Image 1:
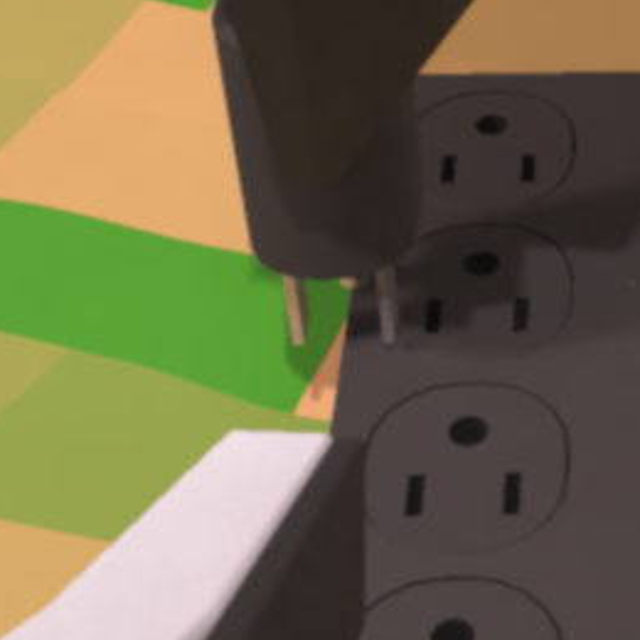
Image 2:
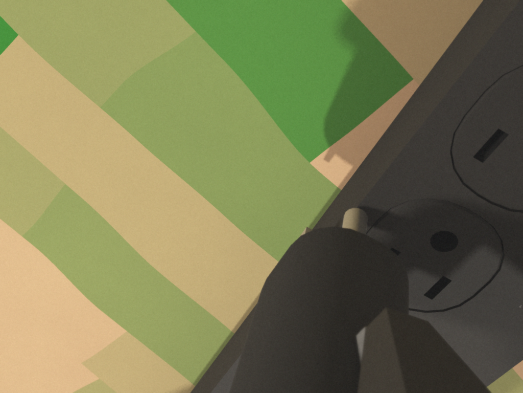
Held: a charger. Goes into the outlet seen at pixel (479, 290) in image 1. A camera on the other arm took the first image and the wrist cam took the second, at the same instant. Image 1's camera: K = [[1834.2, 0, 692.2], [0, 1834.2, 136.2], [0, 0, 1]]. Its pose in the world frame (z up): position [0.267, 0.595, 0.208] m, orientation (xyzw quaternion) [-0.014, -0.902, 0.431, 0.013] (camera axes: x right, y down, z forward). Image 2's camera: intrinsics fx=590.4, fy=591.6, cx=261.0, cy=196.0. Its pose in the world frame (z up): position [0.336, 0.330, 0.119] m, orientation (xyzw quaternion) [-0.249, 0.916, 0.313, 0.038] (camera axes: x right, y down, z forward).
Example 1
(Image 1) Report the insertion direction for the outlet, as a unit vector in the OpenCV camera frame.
[-0.01, 0.78, 0.63]

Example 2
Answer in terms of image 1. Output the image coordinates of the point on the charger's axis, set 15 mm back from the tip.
(340, 226)

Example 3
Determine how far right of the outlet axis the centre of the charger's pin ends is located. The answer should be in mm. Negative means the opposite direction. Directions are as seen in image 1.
-18.6

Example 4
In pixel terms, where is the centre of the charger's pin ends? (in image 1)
(351, 306)

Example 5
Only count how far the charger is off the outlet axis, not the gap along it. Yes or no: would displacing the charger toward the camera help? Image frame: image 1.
No

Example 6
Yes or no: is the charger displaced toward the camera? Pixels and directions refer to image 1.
Yes

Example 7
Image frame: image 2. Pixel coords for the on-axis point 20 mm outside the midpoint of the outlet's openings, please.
(426, 329)

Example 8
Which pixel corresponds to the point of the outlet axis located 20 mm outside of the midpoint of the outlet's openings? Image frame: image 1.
(470, 187)

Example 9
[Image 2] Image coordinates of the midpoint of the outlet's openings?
(426, 259)

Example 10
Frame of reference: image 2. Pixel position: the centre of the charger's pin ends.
(340, 235)

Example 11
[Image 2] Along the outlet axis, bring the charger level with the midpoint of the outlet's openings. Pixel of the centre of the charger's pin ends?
(341, 231)

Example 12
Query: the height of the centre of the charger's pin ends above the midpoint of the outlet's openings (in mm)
1.4

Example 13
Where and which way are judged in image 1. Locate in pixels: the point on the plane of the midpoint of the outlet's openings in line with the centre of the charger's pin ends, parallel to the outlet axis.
(352, 313)

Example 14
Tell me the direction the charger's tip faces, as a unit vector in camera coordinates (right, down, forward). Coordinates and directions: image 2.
[0.21, -0.52, 0.83]

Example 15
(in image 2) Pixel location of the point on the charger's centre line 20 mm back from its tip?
(330, 299)

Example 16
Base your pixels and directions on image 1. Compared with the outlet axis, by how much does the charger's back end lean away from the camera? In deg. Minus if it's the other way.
2.4

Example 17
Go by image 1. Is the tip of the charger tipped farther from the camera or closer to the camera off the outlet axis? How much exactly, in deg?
2.4 deg closer

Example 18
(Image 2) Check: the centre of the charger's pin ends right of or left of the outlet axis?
left

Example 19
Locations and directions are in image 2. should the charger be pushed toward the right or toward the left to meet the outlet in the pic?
toward the right
